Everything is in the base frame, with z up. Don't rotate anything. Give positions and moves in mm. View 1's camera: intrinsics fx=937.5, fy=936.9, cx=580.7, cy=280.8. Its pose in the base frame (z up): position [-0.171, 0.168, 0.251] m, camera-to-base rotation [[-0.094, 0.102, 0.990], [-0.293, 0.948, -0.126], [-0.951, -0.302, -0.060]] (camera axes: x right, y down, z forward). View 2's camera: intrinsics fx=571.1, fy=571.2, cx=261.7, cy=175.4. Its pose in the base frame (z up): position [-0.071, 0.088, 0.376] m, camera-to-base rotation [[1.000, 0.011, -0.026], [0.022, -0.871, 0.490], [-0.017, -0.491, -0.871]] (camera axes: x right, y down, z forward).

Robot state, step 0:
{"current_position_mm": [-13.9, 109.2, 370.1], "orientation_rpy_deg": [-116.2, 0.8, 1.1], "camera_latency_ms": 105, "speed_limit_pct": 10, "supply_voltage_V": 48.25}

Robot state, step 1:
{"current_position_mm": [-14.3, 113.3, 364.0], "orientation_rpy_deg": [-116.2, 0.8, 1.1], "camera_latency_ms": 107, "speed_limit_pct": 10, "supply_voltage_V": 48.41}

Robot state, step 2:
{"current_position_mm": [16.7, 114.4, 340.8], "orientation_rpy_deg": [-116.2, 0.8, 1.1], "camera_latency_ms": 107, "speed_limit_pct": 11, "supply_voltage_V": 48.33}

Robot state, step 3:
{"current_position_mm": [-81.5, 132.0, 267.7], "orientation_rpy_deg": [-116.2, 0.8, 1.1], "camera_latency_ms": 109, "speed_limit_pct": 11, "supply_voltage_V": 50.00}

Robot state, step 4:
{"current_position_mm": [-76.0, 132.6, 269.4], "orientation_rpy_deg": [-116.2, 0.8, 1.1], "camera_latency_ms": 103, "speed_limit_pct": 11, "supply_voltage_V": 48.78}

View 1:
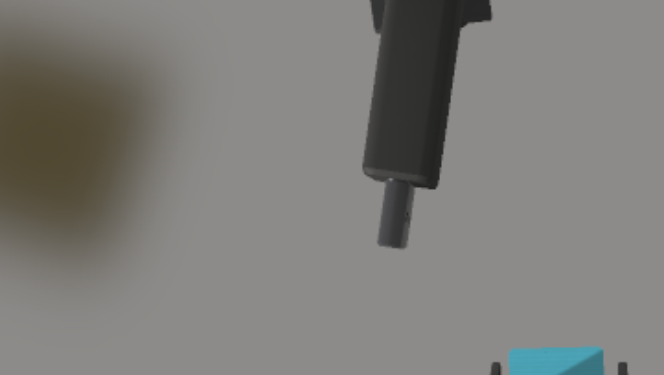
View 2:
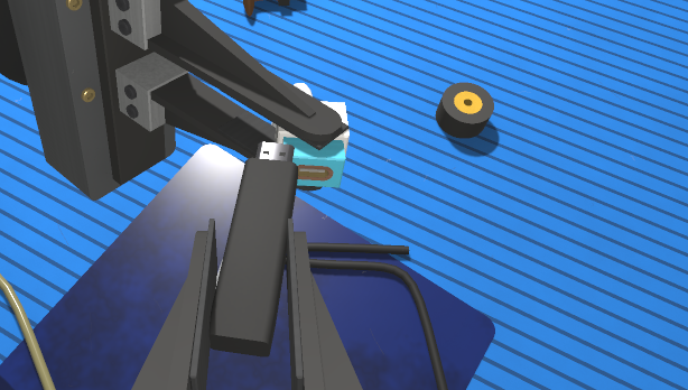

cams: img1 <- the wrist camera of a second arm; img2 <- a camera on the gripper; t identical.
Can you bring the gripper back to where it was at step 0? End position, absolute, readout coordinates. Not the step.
[-13.9, 109.2, 370.1]
